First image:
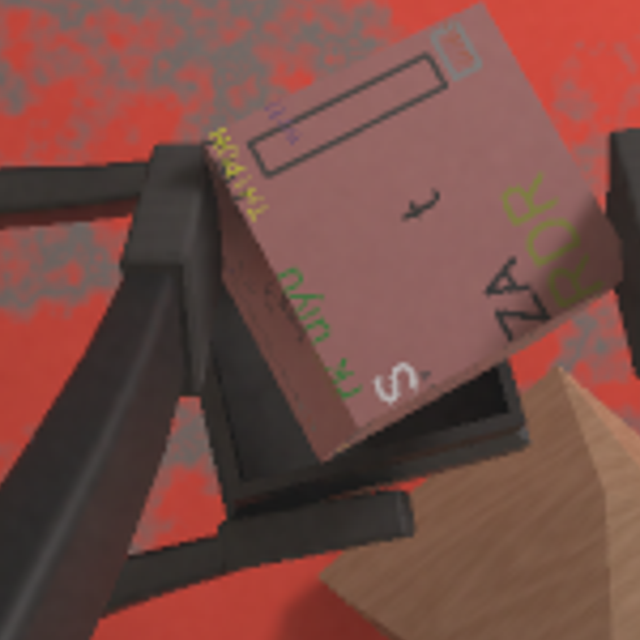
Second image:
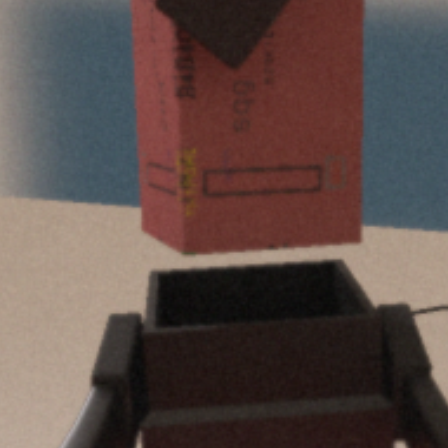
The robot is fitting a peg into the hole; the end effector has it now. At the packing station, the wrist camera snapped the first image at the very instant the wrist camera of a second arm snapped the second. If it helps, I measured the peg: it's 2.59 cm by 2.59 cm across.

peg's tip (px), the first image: (371, 288)
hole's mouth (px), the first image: (344, 314)
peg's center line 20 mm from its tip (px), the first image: (393, 252)
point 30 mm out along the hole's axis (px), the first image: (344, 260)
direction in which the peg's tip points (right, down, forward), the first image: [-0.16, 0.26, 0.95]
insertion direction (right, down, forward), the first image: [-0.07, 0.27, 0.96]
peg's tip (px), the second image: (245, 236)
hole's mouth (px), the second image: (254, 291)
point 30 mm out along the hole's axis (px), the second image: (244, 85)
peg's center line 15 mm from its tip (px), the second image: (243, 134)
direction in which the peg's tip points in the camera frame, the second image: [0.01, 0.97, 0.25]
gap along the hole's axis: 7.7 mm
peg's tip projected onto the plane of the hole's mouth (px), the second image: (248, 286)
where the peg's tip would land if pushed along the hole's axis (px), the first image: (370, 301)

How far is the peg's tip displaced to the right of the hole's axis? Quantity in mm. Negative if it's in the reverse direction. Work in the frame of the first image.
2.8

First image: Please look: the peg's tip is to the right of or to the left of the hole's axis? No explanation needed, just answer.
right

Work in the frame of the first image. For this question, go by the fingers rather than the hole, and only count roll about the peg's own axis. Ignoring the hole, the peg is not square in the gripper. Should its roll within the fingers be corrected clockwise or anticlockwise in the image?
Clockwise

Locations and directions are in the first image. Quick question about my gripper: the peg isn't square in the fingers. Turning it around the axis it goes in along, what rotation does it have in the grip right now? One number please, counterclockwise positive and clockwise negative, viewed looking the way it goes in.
27.3°

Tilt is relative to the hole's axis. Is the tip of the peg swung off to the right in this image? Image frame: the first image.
No.

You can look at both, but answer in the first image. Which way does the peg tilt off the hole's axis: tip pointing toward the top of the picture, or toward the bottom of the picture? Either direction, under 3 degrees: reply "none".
none

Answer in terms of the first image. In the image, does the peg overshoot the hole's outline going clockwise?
No.

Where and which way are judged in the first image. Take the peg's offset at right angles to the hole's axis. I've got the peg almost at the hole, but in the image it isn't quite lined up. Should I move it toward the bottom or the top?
bottom

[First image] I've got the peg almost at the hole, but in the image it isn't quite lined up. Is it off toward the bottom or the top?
top

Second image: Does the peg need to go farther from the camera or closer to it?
Closer to the camera, by 3.1 mm.

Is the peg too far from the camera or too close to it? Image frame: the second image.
Too far from the camera, by 3.1 mm.

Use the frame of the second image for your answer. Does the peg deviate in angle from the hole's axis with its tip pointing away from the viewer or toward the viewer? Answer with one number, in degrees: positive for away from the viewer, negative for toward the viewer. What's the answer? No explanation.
-4.6

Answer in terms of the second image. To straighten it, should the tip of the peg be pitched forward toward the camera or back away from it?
The tip should be pitched back away from the camera.
